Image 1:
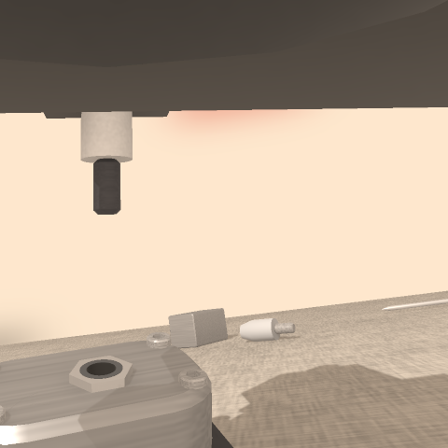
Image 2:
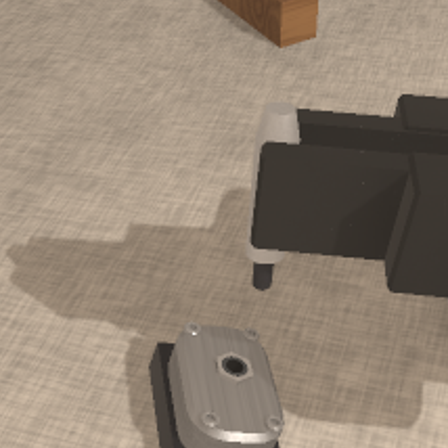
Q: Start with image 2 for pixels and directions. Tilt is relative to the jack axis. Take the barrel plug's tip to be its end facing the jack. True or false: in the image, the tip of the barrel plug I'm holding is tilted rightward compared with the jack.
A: True
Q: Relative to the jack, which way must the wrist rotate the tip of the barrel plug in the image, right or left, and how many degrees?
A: Left, 13.5 degrees
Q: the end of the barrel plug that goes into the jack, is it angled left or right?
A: right
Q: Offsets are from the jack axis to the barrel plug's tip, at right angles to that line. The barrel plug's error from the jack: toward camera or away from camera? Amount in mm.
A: Away from camera, 1.1 mm.
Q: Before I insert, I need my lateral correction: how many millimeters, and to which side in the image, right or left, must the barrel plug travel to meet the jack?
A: 1.9 mm, right
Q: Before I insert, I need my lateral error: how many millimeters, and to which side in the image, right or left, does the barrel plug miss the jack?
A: 1.9 mm, left
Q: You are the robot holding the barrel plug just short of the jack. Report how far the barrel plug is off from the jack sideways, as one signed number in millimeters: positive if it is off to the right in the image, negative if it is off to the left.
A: -1.9 mm
